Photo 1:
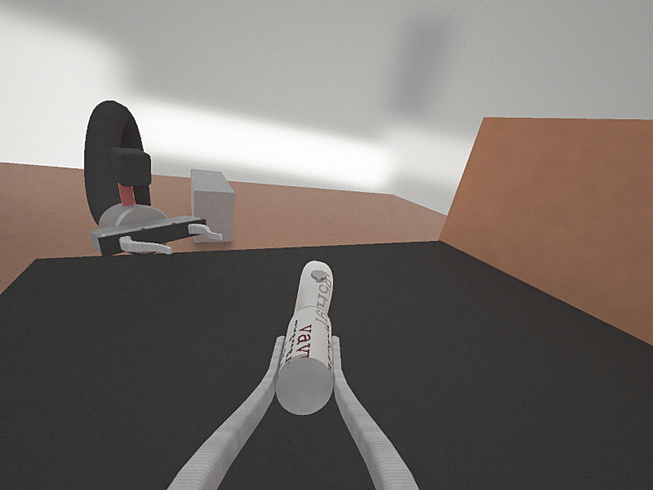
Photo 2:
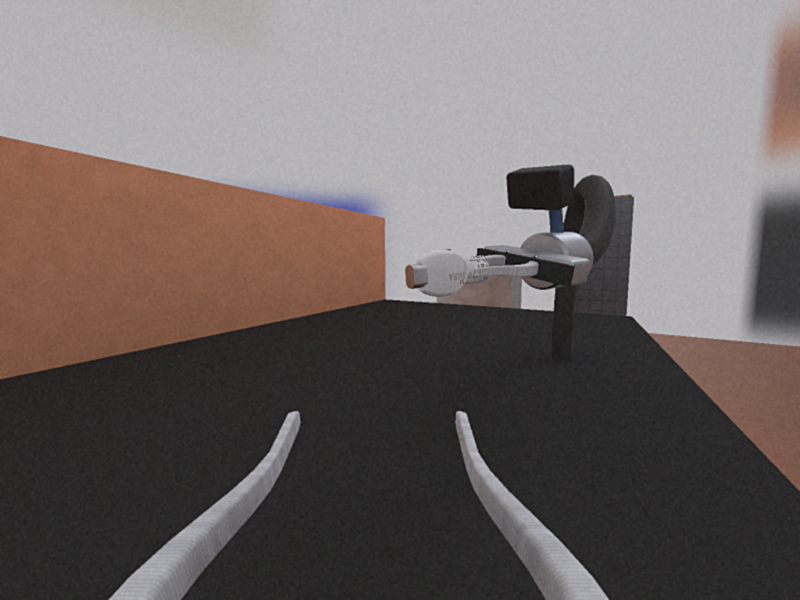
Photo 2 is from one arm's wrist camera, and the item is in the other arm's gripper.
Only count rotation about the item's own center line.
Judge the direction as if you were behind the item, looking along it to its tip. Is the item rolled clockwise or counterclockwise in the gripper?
Clockwise

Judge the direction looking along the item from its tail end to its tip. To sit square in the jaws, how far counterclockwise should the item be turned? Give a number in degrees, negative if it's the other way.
11
